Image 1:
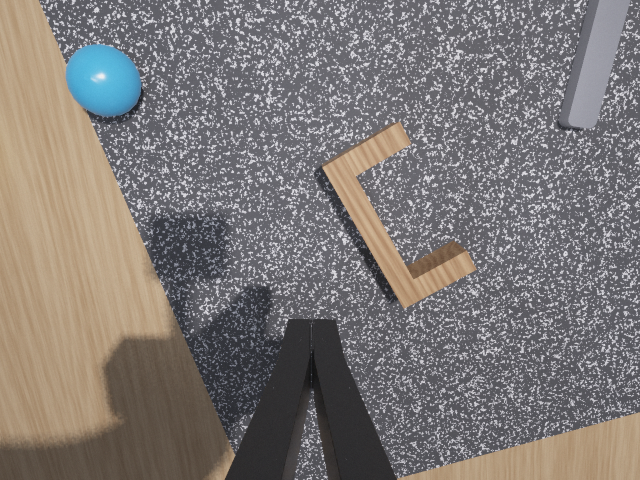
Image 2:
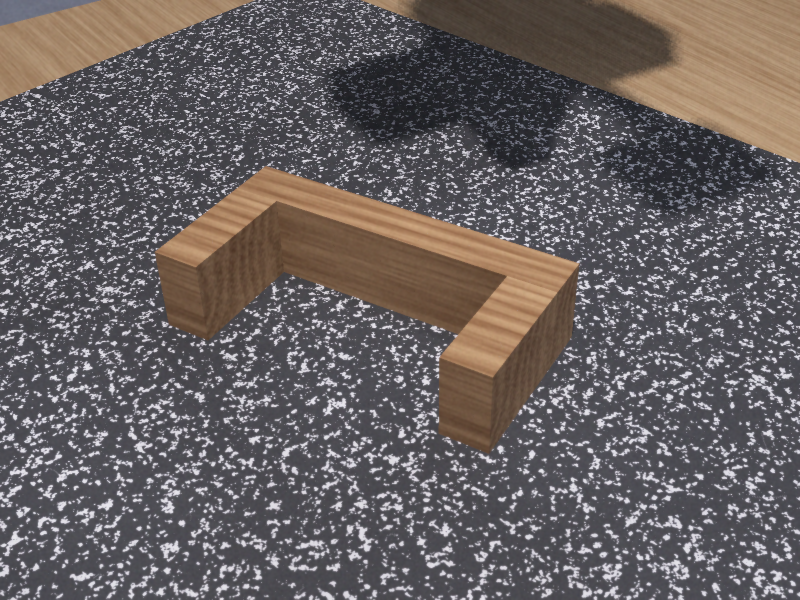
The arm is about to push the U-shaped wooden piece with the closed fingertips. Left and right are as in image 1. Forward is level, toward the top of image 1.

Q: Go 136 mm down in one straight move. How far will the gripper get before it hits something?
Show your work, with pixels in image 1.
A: Path of the gripper's tip: (311, 338) to (312, 250)
Height above the table: 187 mm to 51 mm
Nothing is in the way.
Answer: All the way
